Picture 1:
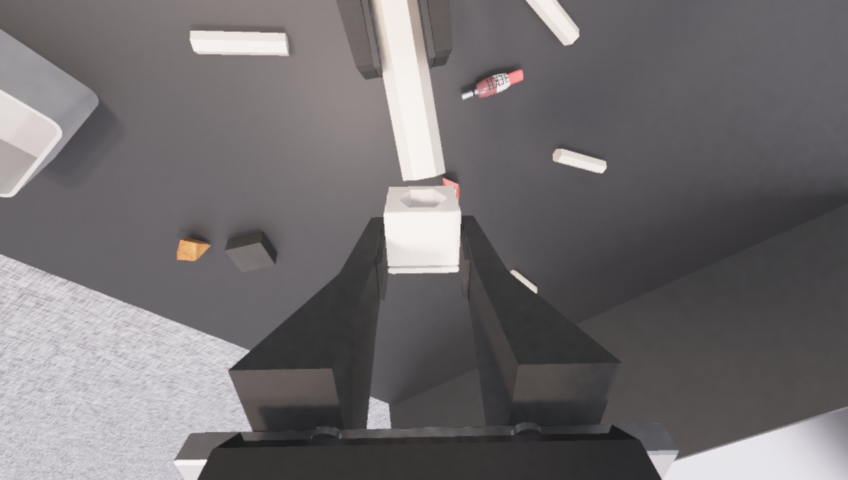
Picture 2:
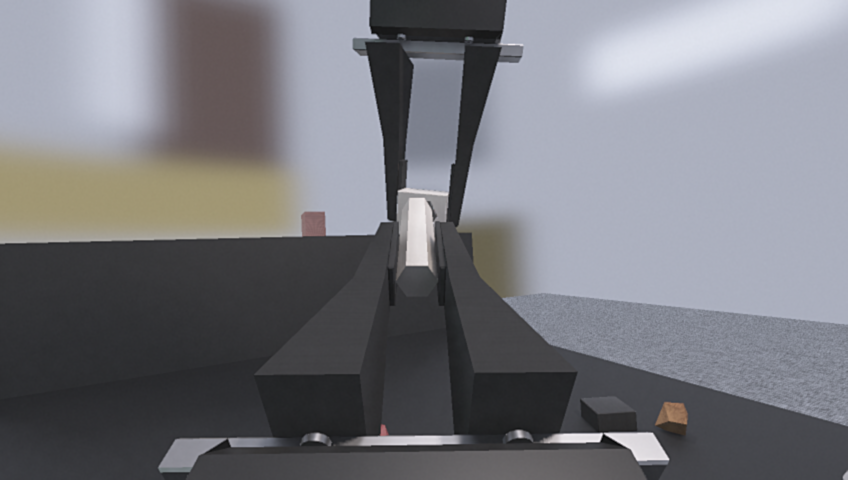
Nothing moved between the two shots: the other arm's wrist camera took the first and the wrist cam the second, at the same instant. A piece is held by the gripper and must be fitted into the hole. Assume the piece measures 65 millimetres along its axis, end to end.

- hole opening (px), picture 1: (422, 198)
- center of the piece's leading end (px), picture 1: (424, 176)
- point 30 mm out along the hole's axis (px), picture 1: (420, 116)
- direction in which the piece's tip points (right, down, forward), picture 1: [0.18, 0.95, 0.26]
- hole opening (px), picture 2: (420, 215)
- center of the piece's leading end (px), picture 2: (416, 209)
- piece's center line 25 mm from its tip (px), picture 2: (416, 231)
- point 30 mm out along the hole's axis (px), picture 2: (412, 224)
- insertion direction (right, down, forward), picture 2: [0.13, -0.21, 0.97]
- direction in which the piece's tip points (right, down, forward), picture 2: [-0.02, -0.47, 0.88]
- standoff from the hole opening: 10.4 mm
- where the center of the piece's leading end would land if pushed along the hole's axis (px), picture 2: (419, 207)
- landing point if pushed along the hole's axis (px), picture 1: (424, 202)
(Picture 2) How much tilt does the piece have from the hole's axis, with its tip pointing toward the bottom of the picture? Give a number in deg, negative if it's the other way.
-15.9
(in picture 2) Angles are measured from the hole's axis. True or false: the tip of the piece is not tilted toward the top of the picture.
False
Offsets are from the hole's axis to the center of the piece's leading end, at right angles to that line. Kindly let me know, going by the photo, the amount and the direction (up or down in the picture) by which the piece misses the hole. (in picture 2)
Up, 4.5 mm
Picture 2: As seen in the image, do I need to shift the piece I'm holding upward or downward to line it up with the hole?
downward
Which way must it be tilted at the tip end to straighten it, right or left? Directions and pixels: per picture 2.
right
